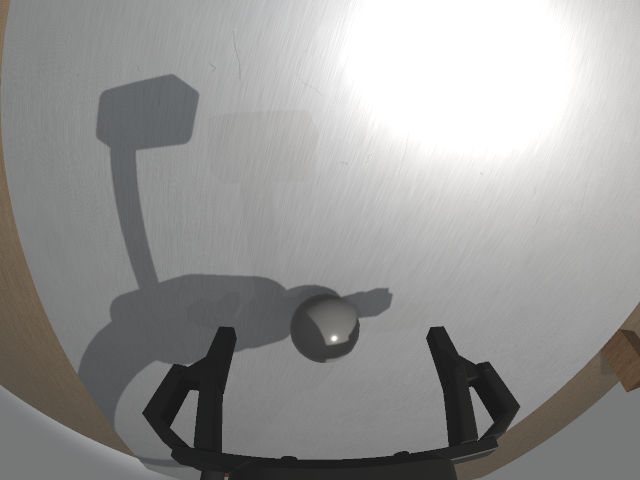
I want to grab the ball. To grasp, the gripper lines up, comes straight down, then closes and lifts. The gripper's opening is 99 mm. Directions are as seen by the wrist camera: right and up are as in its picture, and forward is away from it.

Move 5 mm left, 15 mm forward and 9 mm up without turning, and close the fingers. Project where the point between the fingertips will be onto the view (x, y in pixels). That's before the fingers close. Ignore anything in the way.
[323, 312]

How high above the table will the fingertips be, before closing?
26 mm

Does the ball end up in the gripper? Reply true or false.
false

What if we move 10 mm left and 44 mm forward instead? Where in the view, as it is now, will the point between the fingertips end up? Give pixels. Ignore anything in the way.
[315, 314]

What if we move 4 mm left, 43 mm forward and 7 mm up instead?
[324, 304]

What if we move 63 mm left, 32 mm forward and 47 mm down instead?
[235, 384]

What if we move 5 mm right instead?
[343, 336]

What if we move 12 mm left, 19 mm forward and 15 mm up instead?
[310, 299]

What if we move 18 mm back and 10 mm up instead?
[335, 328]

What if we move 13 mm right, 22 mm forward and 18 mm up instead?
[356, 292]
